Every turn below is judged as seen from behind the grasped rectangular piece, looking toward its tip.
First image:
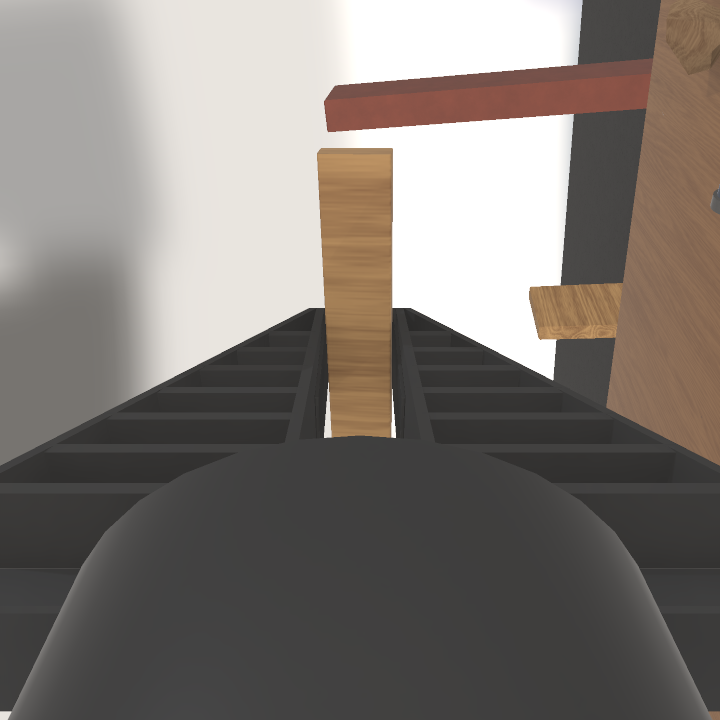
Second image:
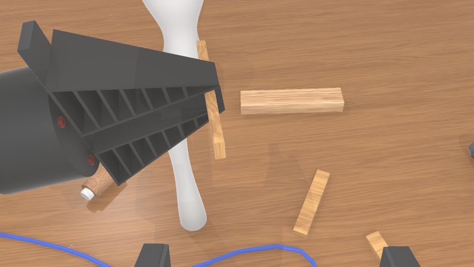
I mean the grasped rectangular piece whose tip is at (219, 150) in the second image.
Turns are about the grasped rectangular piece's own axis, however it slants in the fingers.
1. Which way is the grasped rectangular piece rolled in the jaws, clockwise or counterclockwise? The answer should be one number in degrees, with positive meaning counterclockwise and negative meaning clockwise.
6.3
